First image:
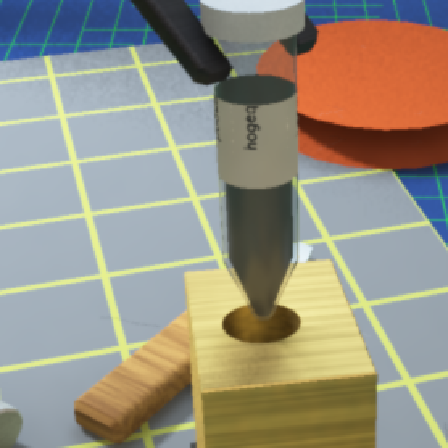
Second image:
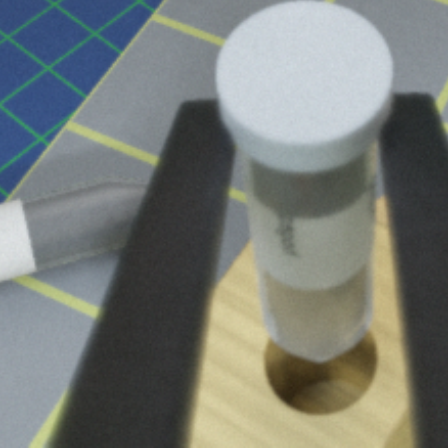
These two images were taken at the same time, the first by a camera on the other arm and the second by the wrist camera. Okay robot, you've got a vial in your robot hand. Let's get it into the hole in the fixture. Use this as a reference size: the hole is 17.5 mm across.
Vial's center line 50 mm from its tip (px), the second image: (310, 171)
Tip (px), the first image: (263, 315)
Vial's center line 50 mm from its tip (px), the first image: (255, 102)
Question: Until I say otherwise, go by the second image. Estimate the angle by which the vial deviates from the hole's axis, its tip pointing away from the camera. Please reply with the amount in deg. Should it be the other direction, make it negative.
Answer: -2
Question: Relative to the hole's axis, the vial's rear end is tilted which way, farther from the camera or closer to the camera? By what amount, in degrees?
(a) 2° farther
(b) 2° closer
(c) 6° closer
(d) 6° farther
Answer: a
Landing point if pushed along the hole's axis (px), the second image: (320, 354)
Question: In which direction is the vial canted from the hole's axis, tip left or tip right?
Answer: Left
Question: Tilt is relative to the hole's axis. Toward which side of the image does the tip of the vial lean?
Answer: Left
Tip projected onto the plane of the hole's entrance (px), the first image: (263, 323)
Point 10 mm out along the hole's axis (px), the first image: (260, 282)
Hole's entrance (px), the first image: (261, 322)
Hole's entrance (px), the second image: (320, 358)
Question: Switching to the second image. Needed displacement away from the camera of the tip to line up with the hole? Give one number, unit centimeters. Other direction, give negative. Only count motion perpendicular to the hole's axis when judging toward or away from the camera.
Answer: -0.06
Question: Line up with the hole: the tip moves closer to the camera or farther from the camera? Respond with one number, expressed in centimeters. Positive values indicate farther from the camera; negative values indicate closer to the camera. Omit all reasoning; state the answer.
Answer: -0.06
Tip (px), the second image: (319, 348)
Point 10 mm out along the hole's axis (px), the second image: (317, 331)
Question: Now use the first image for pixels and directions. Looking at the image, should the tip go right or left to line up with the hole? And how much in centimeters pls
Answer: Left, 0.04 cm
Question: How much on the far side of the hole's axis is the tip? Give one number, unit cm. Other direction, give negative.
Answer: -0.04
